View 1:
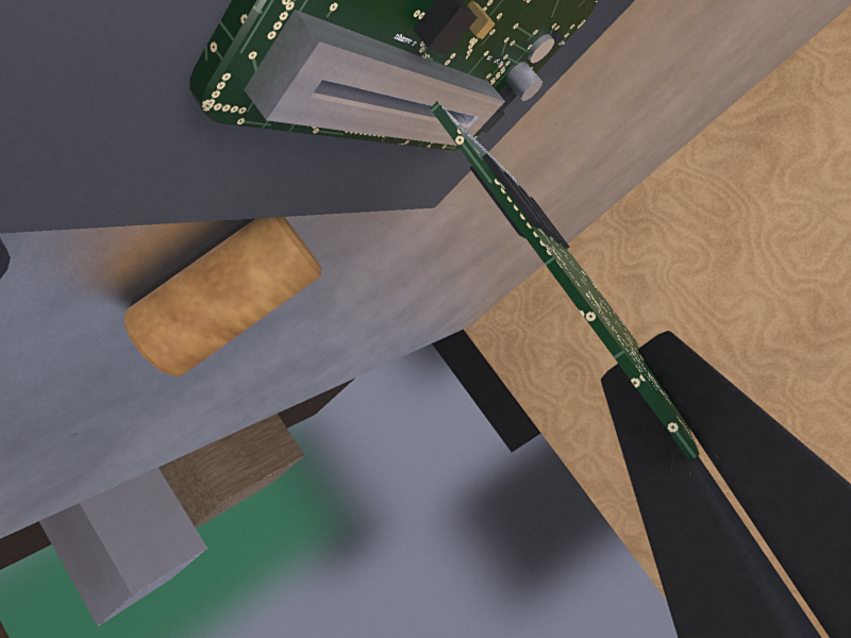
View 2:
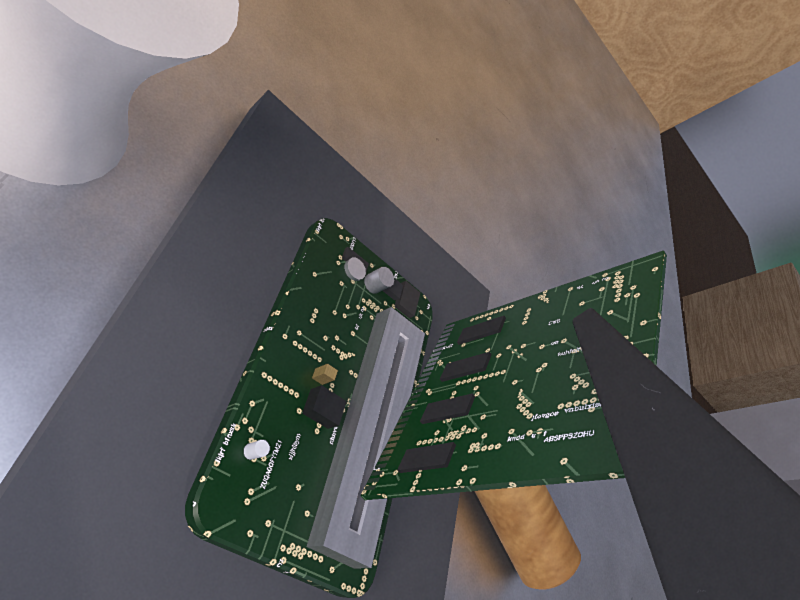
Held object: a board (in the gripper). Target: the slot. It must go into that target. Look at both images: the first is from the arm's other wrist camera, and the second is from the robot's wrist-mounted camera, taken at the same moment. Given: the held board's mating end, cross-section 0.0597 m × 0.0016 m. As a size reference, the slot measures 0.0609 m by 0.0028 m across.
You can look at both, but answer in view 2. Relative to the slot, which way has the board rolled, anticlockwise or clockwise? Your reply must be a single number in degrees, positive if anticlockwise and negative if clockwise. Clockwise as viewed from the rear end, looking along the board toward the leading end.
-14
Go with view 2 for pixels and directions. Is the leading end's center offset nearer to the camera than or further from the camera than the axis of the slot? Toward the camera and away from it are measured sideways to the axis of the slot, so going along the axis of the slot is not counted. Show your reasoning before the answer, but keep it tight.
View 2: leading end at [410, 400], slot at [382, 422]
View 1: leading end at [480, 149], slot at [411, 108]
Let g be the gap along the axis, d the offset away from view 2's camera, and s the offset downward in view 2
s ≈ -3.6 mm
In view 2 it looks 8.5 mm out along the axis: 0.69 g + 0.72 d + 0.01 s = 8.5
In view 1 it looks 14.9 mm out along the axis: 0.9 g + 0.37 d - 0.23 s = 14.9
Solving: g = 17.8 mm, d = -5.2 mm
Answer: Nearer
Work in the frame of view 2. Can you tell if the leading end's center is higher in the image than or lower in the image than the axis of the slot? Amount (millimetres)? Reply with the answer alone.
Higher, 3.6 mm
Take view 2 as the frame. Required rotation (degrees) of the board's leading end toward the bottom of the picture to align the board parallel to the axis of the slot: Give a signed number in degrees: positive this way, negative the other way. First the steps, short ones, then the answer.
Leading end at [410, 400]
50 mm back along its center line: [586, 358]
If it were straight, that would be at [582, 350]
The difference has a component of 8.8 px toward the bottom of the picture
At about 4.98 px/mm, that's 8.8 / 4.98 = 1.8 mm
Its rear end leans asin(1.8 / 50) = 2° that way, so its leading end points toward the top of the picture
Answer: 2
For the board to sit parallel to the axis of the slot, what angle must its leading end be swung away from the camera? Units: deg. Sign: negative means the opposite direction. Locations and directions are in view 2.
1
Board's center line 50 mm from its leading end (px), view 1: [632, 352]
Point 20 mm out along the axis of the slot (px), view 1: [467, 179]
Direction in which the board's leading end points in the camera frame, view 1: [-0.55, -0.81, 0.17]
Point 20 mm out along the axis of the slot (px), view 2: [433, 408]
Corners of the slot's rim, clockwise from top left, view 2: [401, 334], [407, 339], [358, 531], [350, 527]
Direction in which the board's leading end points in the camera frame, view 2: [-0.71, 0.29, 0.65]
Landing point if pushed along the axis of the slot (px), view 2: [366, 413]
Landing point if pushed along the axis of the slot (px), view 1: [429, 86]
